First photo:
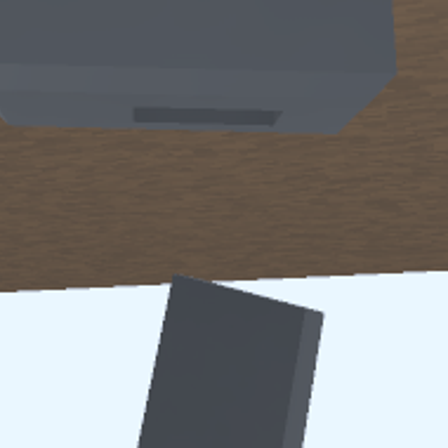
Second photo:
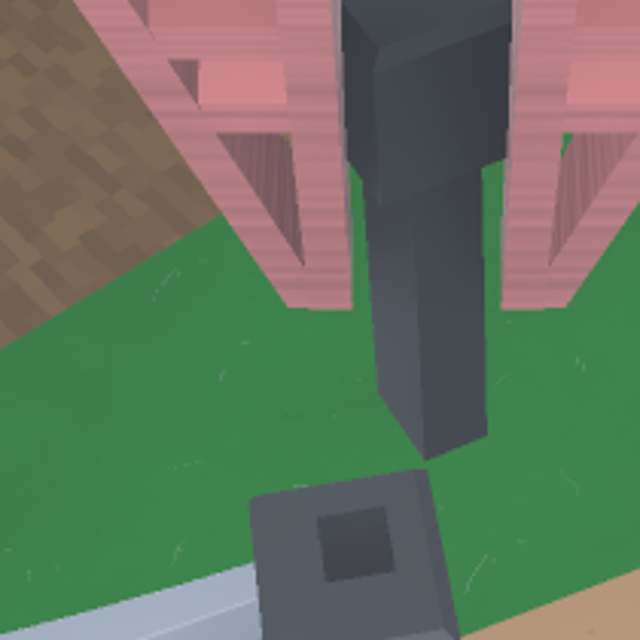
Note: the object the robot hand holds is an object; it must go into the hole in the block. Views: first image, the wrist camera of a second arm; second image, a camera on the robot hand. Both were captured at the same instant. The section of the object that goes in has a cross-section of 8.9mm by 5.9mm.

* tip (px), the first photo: (249, 293)
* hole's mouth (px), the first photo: (205, 116)
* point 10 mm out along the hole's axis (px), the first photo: (206, 288)
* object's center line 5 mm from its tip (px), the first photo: (234, 375)
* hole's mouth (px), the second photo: (355, 543)
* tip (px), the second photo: (432, 414)
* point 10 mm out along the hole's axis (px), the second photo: (339, 452)
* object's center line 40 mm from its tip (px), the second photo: (414, 38)
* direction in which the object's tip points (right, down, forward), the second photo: [0.03, 0.57, 0.82]
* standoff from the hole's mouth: 10.0 mm
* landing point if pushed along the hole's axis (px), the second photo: (445, 504)
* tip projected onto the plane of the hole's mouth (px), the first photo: (246, 136)

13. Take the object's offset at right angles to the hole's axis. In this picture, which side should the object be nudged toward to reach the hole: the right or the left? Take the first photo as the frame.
It should be nudged toward the left.

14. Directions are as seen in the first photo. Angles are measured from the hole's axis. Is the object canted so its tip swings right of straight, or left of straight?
Right

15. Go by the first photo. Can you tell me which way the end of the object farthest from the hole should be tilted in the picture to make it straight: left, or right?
Right

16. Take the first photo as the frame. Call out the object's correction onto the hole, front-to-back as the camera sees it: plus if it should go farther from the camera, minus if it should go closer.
-8.5 mm

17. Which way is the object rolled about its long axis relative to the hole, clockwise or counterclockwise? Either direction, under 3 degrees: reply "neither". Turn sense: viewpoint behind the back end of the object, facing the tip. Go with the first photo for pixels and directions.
counterclockwise

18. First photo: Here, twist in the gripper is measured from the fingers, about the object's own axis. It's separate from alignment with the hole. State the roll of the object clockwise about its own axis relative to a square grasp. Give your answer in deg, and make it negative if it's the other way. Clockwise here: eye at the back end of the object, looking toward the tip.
-27

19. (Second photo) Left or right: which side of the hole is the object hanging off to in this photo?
right

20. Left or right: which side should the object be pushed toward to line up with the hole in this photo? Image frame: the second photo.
left
